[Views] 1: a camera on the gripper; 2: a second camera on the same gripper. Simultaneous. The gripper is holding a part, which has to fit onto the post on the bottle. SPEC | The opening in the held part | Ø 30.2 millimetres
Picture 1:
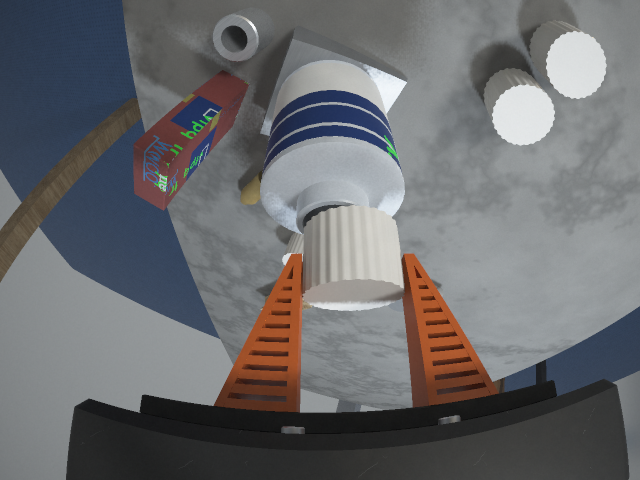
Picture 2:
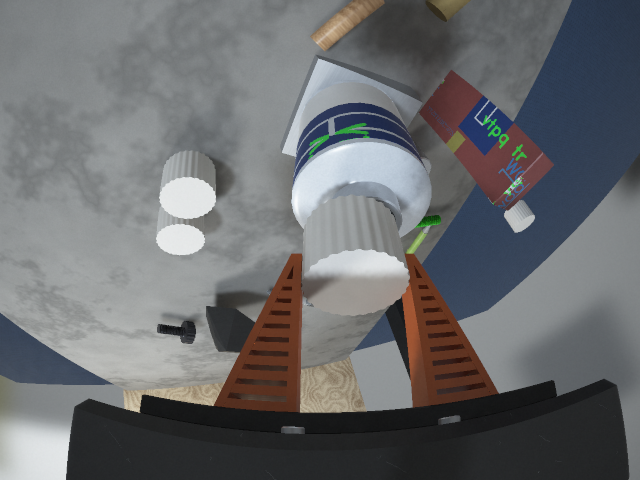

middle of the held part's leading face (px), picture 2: [350, 232]
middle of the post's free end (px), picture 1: [333, 224]
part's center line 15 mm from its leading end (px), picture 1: [352, 268]
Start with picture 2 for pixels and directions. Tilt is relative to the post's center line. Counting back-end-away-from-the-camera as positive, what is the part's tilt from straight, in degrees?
-4.3 degrees
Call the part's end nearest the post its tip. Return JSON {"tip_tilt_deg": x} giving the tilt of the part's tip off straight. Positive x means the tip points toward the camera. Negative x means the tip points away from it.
{"tip_tilt_deg": -4.3}
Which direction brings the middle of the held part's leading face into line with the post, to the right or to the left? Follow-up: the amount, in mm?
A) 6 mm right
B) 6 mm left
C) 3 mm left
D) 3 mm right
A
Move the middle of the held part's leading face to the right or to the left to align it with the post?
right
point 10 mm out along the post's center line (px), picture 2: [368, 245]
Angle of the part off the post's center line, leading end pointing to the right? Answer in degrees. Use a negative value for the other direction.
-0.8
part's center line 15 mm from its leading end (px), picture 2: [353, 262]
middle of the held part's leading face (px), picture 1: [350, 231]
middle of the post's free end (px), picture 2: [366, 225]
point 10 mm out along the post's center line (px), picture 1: [334, 246]
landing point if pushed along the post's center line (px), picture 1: [350, 224]
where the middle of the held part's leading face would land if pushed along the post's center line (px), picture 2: [349, 225]
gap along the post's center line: 3 mm
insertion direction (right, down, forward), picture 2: [0.00, -0.75, 0.66]
